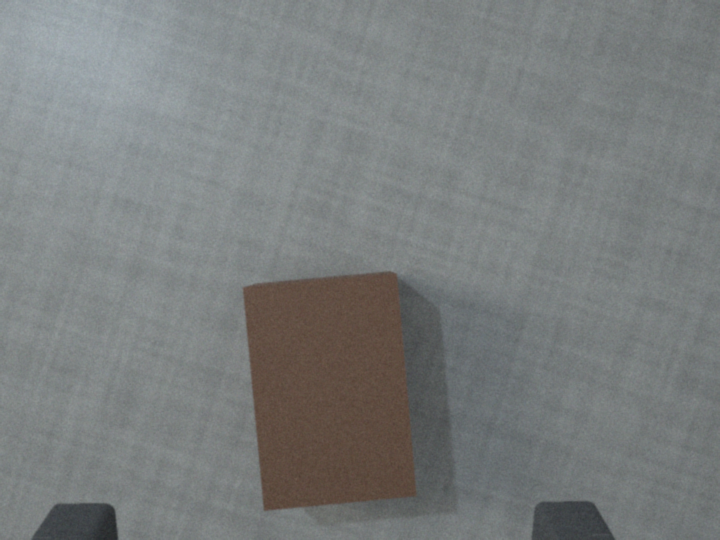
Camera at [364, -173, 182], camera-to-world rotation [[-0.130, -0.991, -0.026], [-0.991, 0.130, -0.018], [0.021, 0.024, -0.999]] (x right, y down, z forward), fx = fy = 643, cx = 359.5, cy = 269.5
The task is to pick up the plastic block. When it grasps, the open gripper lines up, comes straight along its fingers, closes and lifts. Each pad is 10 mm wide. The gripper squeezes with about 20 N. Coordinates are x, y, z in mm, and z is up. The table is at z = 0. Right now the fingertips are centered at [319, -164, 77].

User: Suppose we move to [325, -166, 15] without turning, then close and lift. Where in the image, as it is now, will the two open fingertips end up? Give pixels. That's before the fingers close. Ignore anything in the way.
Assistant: [209, 408] and [469, 408]

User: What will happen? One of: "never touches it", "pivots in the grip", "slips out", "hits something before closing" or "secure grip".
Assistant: secure grip
